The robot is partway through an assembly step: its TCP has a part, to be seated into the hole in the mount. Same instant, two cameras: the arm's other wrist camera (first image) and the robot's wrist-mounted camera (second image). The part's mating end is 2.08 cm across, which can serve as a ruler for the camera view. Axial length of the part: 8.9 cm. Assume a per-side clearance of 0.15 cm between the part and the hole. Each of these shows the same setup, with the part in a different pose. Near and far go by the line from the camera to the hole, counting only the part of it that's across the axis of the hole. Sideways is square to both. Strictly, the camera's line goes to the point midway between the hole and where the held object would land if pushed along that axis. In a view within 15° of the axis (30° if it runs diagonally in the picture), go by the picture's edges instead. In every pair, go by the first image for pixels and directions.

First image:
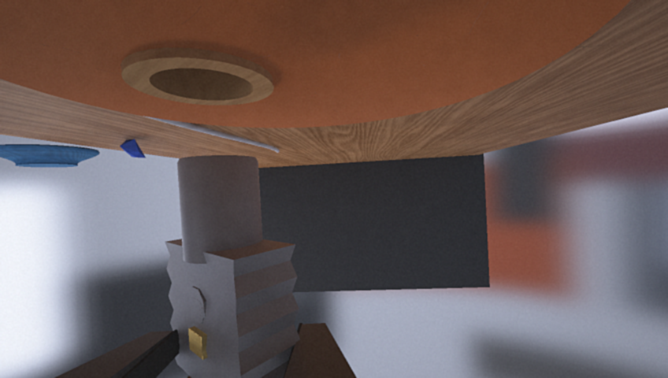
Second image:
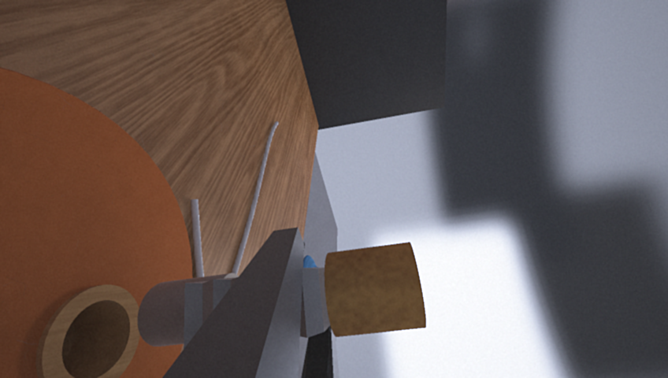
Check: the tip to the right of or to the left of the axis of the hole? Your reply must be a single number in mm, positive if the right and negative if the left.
2
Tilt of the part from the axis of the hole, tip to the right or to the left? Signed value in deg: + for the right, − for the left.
0

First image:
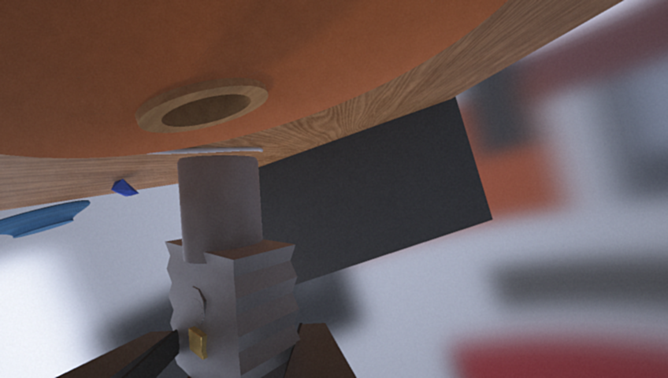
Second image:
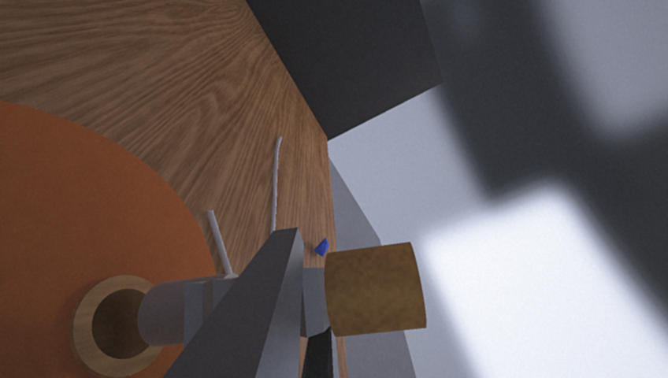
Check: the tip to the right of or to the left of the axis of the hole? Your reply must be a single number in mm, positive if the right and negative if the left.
-2
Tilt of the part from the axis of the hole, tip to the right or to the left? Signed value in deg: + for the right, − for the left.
17

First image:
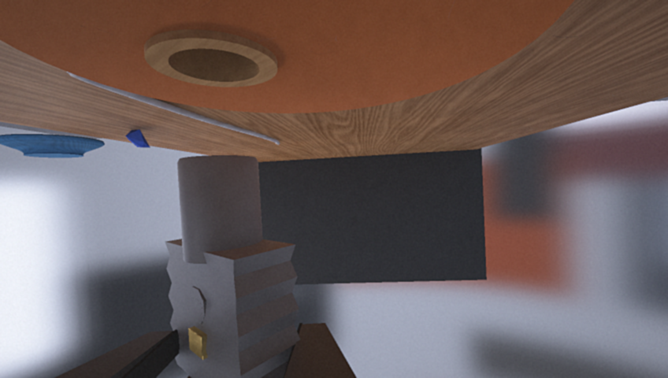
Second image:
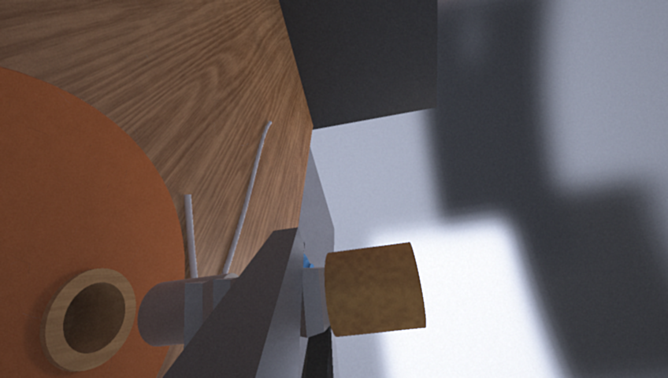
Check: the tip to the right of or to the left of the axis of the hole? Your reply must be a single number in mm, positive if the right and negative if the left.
-1
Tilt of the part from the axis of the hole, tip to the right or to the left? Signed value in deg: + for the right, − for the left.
0

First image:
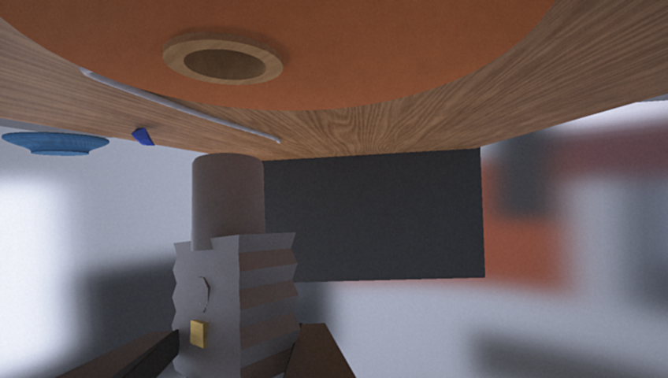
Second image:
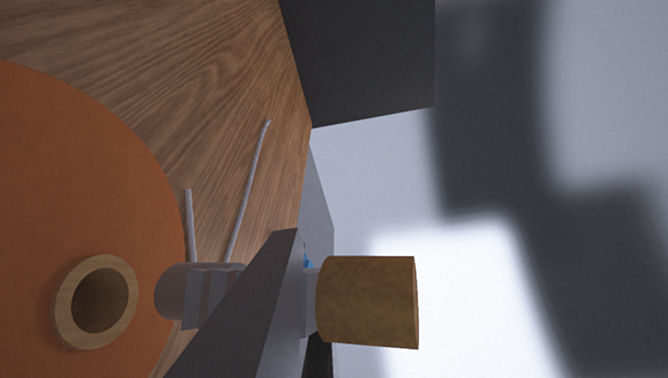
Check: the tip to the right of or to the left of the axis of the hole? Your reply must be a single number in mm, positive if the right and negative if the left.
-1
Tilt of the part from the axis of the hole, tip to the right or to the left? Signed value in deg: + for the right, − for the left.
3

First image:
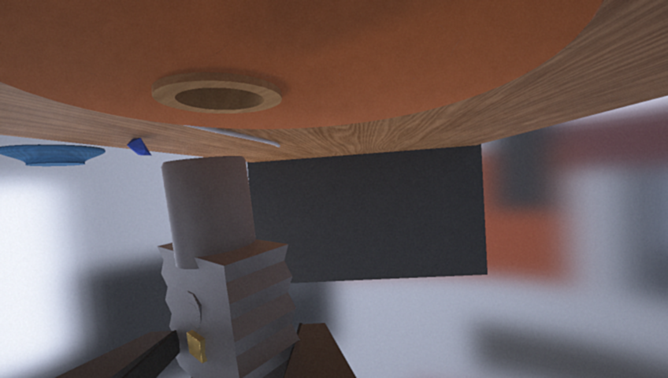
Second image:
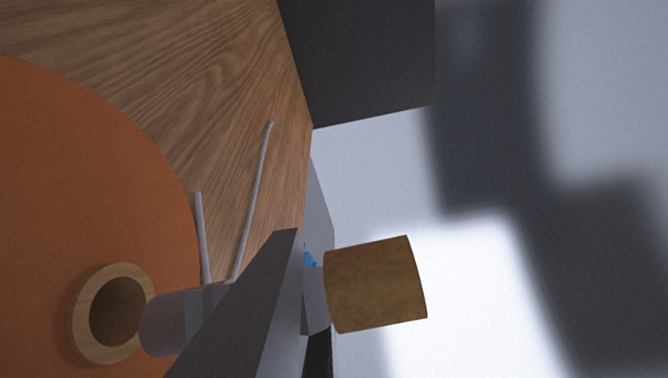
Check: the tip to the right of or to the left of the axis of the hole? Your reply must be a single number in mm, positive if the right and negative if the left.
-6
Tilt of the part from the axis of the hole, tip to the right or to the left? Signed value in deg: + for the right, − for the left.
-2
